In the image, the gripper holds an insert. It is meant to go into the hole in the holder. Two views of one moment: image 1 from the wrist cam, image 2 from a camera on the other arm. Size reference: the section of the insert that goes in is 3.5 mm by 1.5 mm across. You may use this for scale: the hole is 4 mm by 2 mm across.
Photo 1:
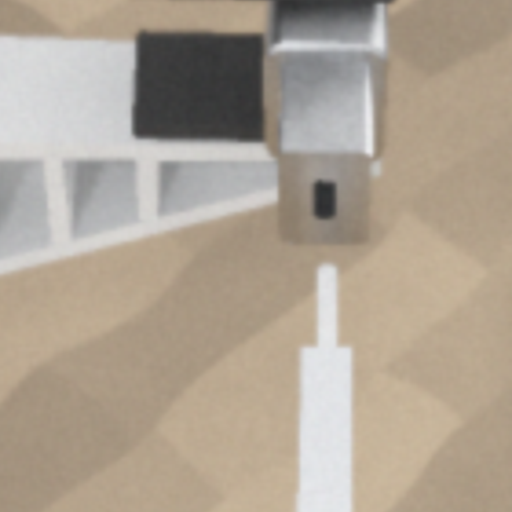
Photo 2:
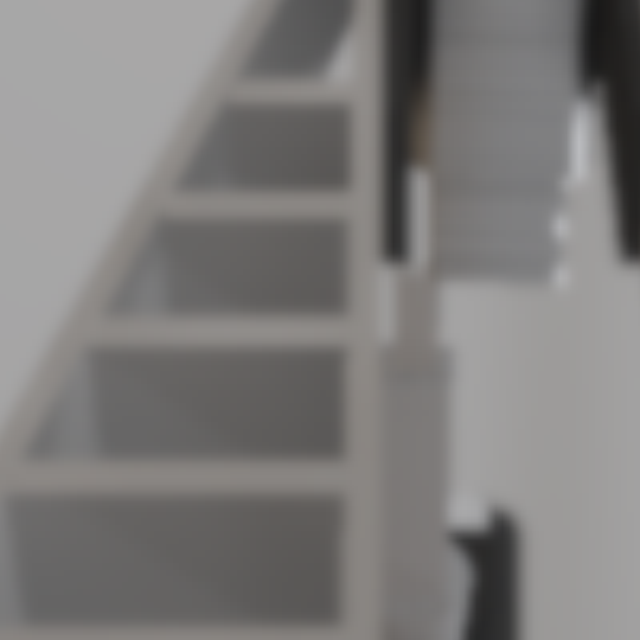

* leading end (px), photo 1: [327, 280]
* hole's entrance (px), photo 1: [324, 199]
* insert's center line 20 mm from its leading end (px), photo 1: [325, 462]
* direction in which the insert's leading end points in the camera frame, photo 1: [0.01, -0.83, 0.55]
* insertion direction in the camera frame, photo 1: [0.01, -0.83, 0.55]
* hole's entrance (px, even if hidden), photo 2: [494, 242]
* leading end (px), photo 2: [417, 269]
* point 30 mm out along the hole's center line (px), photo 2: [483, 503]
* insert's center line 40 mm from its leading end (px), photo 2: [413, 599]
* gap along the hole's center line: 3.5 mm
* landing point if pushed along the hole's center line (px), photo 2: [418, 236]
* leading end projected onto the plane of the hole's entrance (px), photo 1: [327, 251]

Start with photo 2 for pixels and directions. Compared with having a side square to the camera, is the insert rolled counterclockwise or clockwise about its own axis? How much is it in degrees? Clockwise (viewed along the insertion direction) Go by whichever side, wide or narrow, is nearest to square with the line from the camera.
Can't tell exactly from this view: somewhere between 22.0° clockwise and 19.0° counterclockwise. A closer look or another angle would help.

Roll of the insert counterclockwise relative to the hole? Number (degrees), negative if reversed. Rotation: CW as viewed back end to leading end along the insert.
0.0
